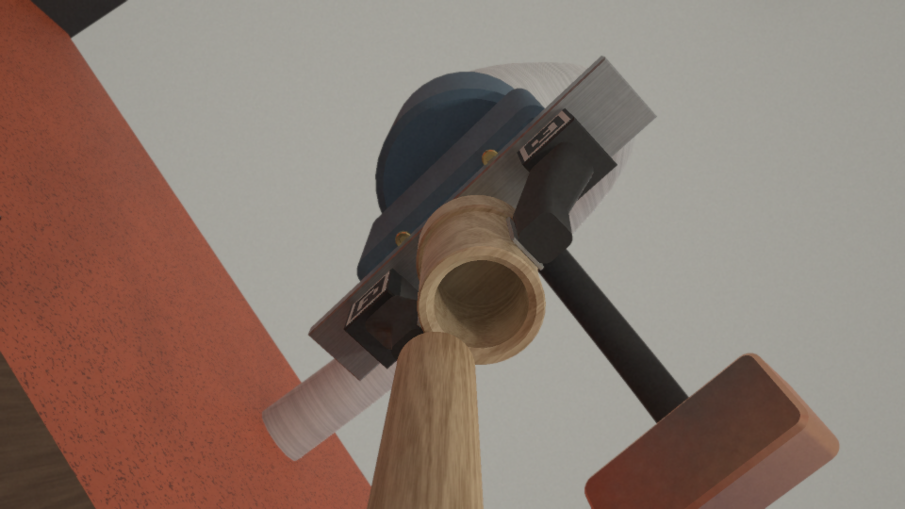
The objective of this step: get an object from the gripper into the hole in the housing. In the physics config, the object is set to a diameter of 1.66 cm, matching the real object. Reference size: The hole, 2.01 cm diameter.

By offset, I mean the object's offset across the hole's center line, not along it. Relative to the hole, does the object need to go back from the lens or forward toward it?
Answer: Forward toward the lens, 12 mm.

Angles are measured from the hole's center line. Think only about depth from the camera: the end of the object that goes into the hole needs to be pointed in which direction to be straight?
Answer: Toward the camera

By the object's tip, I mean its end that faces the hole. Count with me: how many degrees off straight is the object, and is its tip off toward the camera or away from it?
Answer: 4 degrees, away from the camera.
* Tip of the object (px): (435, 368)
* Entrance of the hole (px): (481, 307)
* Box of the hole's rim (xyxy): [433, 262, 529, 350]
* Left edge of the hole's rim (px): (433, 308)
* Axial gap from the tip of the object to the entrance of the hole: 0.4 cm
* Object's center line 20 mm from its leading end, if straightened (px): (433, 419)
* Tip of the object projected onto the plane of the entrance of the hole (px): (436, 360)
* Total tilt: 4°
